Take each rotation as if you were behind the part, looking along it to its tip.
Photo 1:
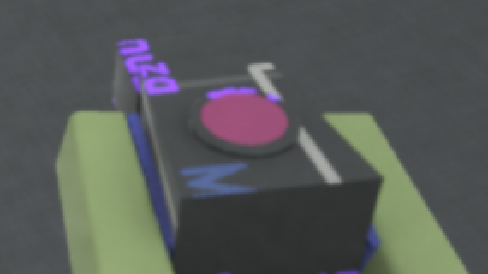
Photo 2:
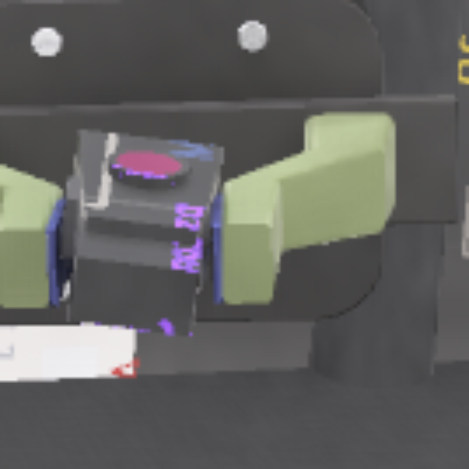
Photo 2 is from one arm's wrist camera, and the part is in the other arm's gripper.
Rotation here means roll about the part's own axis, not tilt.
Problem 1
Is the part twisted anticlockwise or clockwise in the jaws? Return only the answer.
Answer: Anticlockwise

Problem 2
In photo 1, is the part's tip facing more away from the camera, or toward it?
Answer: Away
